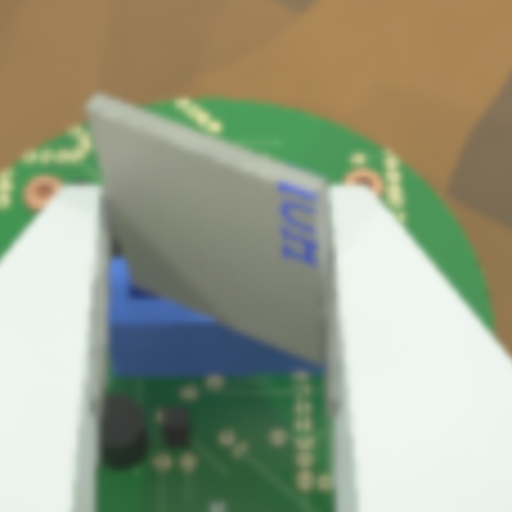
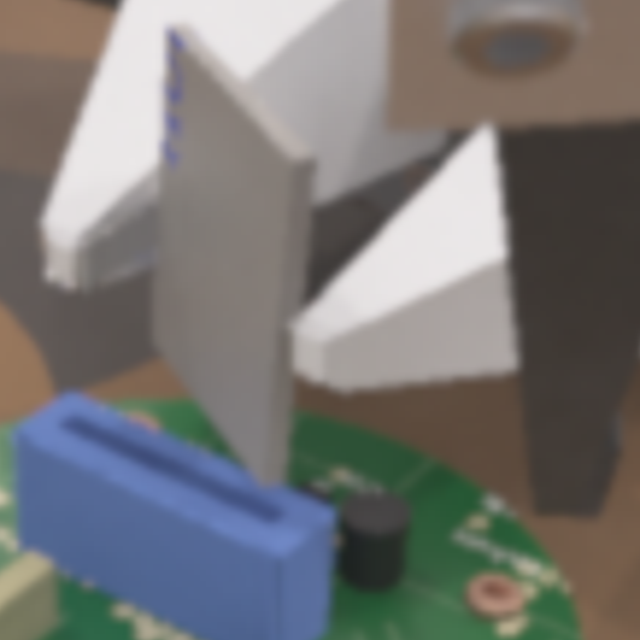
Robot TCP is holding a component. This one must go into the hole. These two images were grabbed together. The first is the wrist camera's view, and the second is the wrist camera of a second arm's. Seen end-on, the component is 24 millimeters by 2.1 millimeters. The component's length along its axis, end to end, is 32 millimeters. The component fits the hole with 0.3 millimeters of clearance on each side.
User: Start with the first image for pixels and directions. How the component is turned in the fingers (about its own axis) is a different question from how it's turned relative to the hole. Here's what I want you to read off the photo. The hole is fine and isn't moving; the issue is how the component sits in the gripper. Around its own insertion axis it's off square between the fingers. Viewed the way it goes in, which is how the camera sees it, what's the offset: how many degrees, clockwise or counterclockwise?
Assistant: 28 degrees clockwise
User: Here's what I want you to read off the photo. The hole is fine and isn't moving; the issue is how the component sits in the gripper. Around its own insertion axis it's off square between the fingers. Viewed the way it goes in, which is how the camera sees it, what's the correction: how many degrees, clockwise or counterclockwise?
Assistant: 28 degrees counterclockwise
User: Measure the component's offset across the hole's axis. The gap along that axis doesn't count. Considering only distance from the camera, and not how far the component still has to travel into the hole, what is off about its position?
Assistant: It is too close to the camera
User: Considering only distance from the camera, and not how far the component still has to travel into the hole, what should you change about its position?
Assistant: Move it farther from the camera
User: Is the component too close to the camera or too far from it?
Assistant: Too close
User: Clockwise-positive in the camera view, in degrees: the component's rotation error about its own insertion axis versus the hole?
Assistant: 28°
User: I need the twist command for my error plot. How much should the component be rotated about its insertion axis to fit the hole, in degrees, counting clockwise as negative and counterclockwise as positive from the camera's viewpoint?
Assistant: 28°
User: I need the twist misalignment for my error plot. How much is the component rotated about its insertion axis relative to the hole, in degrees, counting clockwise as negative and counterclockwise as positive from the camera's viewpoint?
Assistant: -28°
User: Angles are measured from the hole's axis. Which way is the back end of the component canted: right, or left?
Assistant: It's canted left.
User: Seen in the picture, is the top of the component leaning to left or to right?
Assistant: left
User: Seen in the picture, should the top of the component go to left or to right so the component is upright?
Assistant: right
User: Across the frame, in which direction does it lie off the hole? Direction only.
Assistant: left
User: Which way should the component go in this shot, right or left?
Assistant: It should go right.
